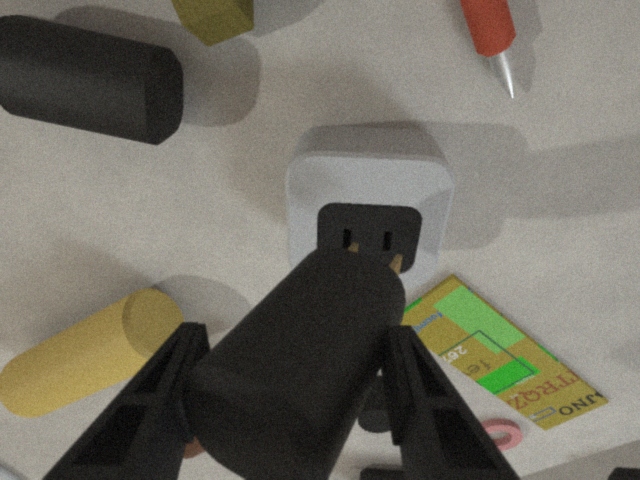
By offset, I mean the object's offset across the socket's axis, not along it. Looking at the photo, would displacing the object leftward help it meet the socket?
Yes
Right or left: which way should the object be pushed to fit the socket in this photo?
It should be pushed to the left.
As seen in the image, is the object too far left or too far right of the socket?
Too far right
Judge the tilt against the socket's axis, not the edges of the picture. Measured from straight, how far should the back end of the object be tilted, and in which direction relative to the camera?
7.4°, away from the camera
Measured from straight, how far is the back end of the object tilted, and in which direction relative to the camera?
7.4°, toward the camera
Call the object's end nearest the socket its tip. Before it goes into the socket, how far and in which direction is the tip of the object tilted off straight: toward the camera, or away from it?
7.4° away from the camera
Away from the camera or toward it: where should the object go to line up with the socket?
Away from it
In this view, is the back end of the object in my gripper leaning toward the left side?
Yes
